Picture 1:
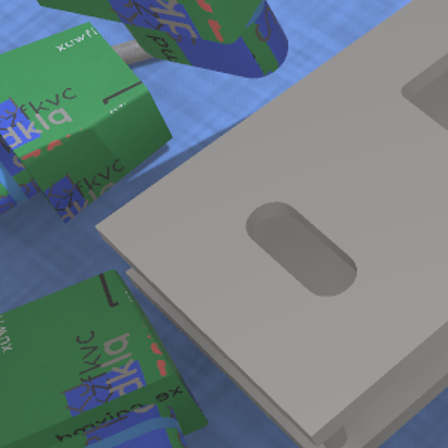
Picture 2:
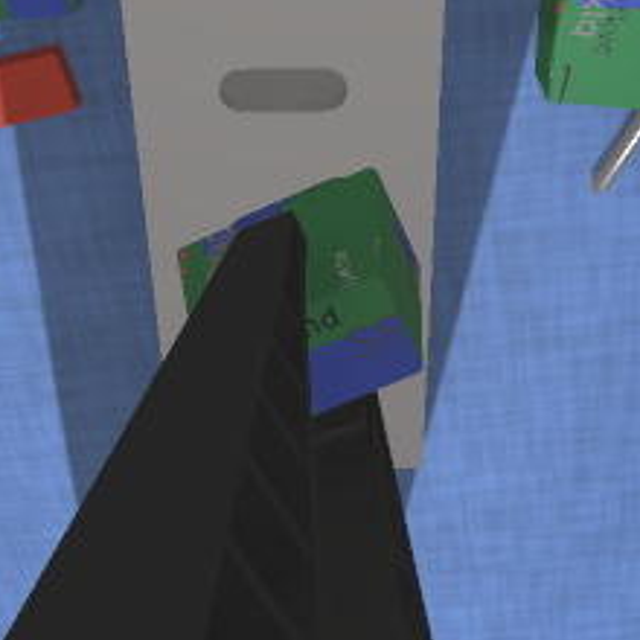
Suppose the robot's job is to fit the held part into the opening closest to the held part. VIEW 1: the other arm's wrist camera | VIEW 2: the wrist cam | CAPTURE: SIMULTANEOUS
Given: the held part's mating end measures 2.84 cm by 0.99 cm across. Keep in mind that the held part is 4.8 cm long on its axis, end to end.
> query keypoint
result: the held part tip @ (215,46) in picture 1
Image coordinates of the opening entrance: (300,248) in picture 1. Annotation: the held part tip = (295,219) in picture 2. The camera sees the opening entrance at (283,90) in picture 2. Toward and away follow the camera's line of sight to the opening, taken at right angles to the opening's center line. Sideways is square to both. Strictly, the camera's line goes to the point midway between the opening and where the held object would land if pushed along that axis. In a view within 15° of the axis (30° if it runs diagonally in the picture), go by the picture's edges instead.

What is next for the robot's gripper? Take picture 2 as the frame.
Tilt the held part's tail end 3° to the left and 7° further from the camera, pivoting on its leading end. Roll it 23° clockwise, as seen from its tail end. Shift the held part 3.7 mm to the left and 1.1 mm nearer to the camera. Then push it straight in.
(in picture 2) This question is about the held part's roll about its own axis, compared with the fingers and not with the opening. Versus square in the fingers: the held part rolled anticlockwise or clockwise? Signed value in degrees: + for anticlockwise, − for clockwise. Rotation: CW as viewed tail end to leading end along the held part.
0
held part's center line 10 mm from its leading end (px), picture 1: (188,3)
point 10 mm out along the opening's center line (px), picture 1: (288,218)
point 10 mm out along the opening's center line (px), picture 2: (282,110)
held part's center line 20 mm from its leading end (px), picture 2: (300,269)
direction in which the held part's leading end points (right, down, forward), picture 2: [-0.07, -0.39, 0.92]
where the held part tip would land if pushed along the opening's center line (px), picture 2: (299,95)
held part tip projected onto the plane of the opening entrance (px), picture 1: (294,234)
